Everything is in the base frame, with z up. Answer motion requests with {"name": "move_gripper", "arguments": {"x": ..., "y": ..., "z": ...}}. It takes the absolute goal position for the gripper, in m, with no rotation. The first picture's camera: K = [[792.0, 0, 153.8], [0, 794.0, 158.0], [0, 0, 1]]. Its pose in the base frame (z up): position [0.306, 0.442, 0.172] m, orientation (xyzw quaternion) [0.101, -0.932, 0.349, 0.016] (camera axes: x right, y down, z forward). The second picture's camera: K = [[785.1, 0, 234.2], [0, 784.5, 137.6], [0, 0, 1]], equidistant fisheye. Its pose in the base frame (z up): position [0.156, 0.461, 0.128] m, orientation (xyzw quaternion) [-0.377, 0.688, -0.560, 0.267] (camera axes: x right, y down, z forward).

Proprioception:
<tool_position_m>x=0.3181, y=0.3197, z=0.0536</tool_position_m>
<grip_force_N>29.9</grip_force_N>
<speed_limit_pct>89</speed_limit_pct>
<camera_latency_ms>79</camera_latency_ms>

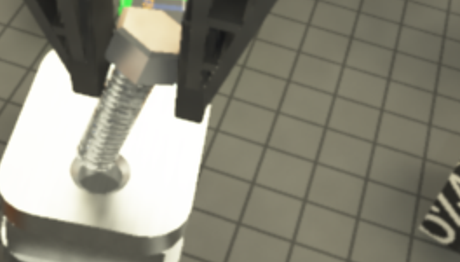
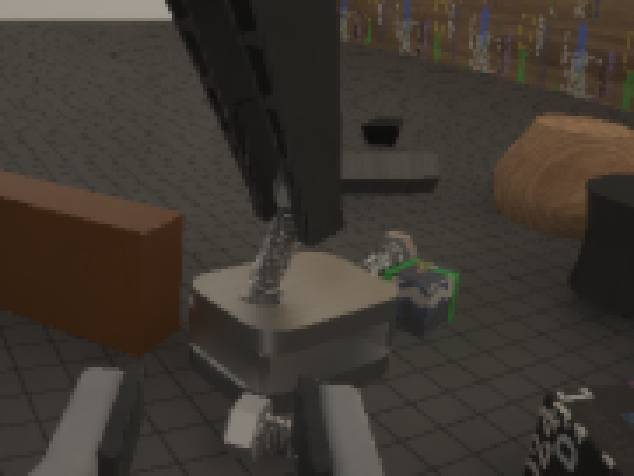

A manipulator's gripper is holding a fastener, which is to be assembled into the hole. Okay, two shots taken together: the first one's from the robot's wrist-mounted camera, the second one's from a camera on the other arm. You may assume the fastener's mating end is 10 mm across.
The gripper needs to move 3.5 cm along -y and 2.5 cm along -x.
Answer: {"name": "move_gripper", "arguments": {"x": 0.2931, "y": 0.2847, "z": 0.0536}}
